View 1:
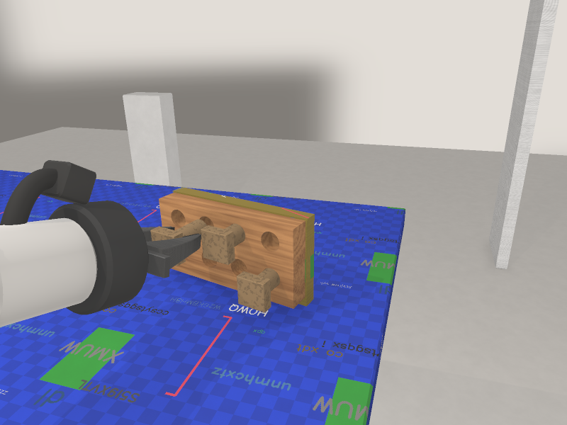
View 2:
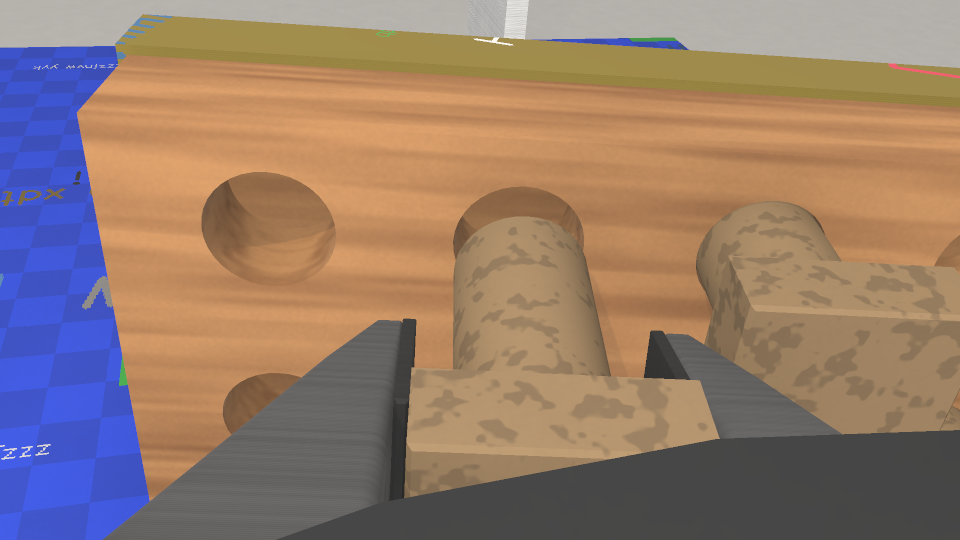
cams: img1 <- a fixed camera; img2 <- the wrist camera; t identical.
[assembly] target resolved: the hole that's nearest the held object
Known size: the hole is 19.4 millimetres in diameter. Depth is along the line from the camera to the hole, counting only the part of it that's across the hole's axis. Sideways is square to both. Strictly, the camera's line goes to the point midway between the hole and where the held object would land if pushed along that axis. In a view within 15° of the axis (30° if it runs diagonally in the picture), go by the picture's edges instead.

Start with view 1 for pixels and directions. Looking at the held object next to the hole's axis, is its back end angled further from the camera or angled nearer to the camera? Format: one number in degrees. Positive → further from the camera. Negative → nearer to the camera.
0.0
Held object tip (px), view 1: (201, 228)
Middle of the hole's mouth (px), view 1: (206, 225)
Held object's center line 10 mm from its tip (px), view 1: (194, 231)
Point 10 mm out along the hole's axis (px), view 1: (199, 229)
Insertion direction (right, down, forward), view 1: [0.52, -0.33, 0.79]
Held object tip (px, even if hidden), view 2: (519, 268)
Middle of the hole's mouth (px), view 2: (518, 244)
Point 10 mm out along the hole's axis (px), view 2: (522, 282)
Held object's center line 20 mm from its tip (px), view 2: (528, 358)
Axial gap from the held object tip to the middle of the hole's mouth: 6.5 mm
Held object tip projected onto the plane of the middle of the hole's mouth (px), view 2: (517, 244)
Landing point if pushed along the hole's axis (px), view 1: (206, 225)
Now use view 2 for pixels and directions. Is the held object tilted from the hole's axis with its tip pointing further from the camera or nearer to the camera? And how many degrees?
0.1 deg further
